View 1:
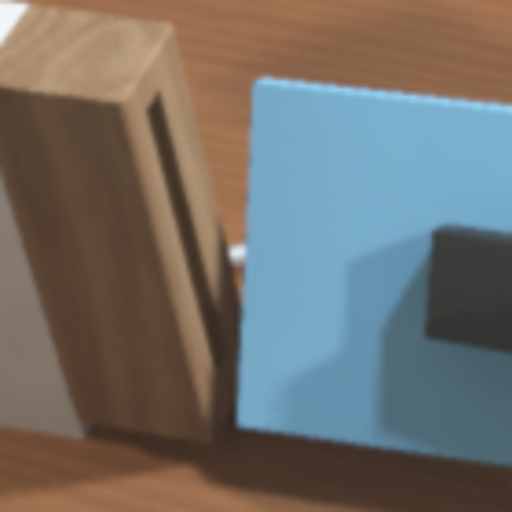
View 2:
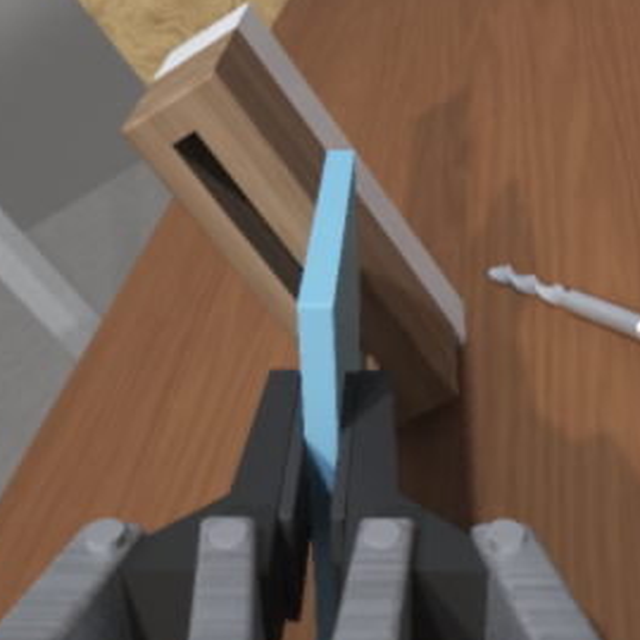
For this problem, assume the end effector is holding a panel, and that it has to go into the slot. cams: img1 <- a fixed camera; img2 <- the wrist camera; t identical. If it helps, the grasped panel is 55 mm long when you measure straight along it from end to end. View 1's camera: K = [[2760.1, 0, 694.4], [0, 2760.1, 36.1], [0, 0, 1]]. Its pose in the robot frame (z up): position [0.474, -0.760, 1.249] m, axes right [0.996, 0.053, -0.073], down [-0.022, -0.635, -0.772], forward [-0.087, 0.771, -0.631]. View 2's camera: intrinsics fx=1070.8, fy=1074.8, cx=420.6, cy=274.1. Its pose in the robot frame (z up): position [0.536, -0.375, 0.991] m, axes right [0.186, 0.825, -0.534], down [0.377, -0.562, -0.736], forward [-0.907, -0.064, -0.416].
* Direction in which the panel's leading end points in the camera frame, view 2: [0.00, -0.48, 0.88]
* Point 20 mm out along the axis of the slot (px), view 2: [274, 322]
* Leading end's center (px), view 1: [249, 252]
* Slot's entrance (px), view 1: [188, 236]

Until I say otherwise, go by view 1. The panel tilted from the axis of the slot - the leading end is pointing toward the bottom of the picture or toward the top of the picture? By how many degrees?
Down, 1°

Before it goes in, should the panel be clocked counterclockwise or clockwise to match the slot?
counterclockwise

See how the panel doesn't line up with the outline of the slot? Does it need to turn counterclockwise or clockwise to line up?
counterclockwise
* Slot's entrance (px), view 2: [286, 268]
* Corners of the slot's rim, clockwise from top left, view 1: [159, 89], [226, 352], [215, 373], [145, 110]
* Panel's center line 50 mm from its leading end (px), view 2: [326, 472]
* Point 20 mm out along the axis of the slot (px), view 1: [292, 252]
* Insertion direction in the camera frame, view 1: [-0.96, -0.12, 0.25]
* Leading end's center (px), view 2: [346, 304]
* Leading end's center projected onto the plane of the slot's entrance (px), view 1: [216, 247]
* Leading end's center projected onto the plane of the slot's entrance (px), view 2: [348, 287]

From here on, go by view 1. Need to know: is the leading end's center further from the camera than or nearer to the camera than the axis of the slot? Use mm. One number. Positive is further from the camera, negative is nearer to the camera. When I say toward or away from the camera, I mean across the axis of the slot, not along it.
+12.6

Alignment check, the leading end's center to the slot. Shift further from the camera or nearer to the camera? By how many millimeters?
Nearer, 12.6 mm
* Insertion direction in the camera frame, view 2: [0.00, -0.49, 0.87]
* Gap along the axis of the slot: 6.7 mm

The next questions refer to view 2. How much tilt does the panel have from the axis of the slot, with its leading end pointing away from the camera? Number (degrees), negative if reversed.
+1
